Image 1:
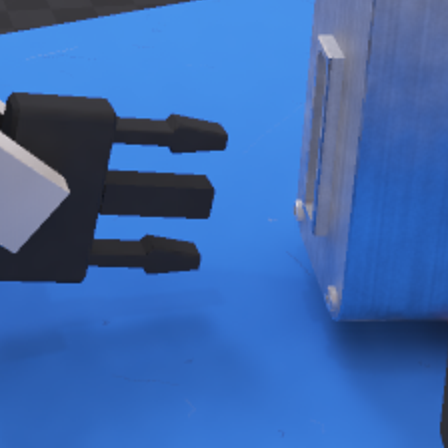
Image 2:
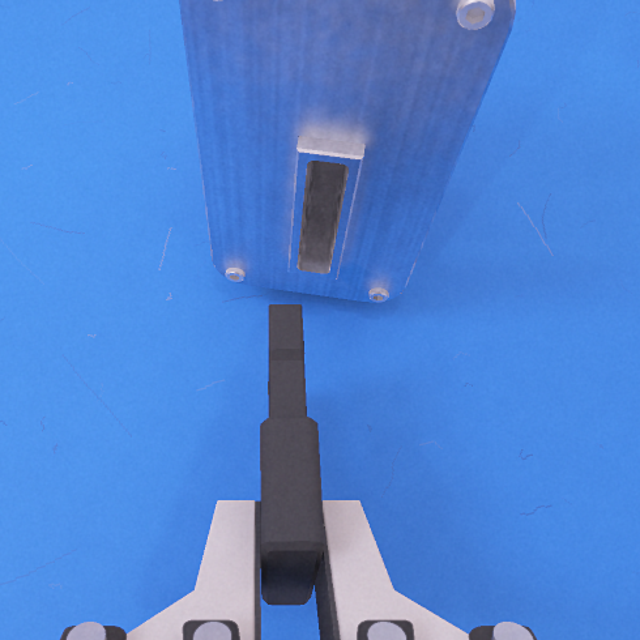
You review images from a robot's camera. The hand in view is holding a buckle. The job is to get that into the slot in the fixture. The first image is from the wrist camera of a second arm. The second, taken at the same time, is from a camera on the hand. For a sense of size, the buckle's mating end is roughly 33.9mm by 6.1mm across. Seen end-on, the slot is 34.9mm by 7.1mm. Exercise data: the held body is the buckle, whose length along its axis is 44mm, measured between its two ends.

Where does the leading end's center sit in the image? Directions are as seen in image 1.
[208, 197]

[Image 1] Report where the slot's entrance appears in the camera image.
[315, 135]

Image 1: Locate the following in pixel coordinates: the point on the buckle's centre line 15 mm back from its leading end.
[139, 193]

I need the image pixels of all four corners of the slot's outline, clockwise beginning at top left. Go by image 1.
[319, 47], [326, 62], [311, 222], [304, 204]

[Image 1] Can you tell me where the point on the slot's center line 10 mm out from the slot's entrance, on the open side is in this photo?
[265, 135]

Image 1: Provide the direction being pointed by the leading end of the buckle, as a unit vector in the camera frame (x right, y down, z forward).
[0.95, 0.11, 0.30]

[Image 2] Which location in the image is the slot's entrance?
[319, 224]

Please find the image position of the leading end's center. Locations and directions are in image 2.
[283, 350]

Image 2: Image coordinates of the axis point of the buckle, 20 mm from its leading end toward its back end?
[285, 442]

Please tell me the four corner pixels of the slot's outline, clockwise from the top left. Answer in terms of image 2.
[307, 159], [350, 164], [329, 274], [296, 270]

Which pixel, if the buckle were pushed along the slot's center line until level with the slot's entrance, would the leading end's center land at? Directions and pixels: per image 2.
[297, 265]

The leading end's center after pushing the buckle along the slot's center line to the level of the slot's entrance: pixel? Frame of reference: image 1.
[305, 196]

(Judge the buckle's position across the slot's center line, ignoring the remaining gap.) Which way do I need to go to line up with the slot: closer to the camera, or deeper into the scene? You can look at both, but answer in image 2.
Closer to the camera.

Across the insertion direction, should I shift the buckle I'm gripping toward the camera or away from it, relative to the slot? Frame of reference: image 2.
I should shift it toward the camera.

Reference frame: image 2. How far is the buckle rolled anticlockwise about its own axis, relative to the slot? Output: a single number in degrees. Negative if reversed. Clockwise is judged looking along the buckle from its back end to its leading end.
1

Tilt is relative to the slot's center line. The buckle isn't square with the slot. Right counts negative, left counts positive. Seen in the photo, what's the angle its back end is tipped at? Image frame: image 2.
-9°

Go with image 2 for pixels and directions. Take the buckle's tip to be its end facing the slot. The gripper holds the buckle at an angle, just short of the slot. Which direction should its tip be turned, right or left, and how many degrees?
Right, 9 degrees

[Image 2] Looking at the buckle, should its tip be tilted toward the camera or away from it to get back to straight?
toward

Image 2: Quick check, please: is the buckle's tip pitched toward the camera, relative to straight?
No

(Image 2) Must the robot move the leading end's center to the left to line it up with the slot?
No

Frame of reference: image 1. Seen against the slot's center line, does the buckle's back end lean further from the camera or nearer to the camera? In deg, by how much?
12° nearer

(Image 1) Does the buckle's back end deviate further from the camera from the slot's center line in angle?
No
